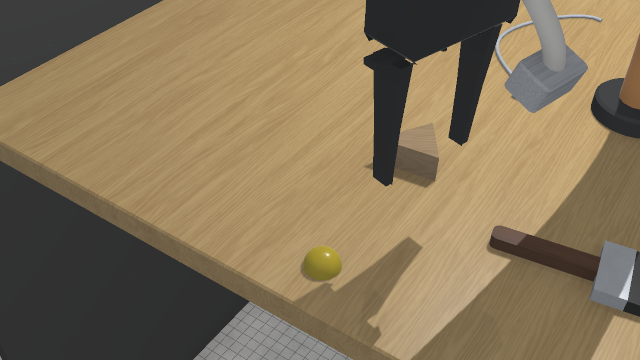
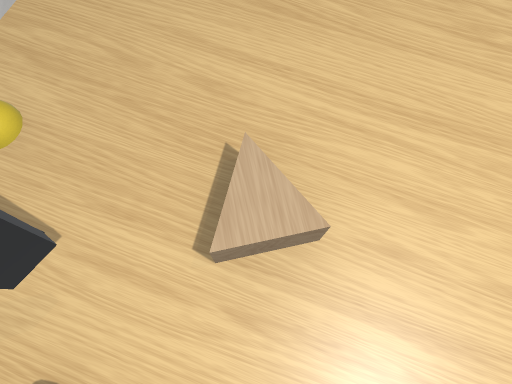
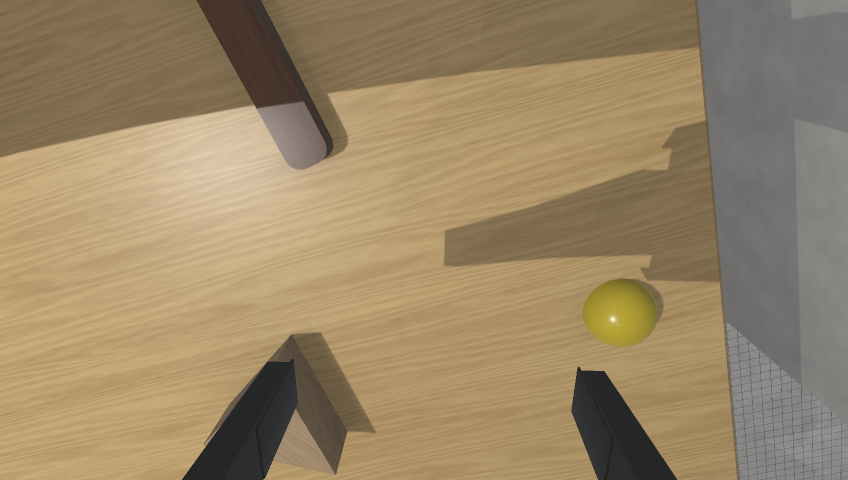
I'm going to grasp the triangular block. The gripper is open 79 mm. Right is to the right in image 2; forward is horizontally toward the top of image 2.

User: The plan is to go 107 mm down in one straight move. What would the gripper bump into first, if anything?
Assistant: The table
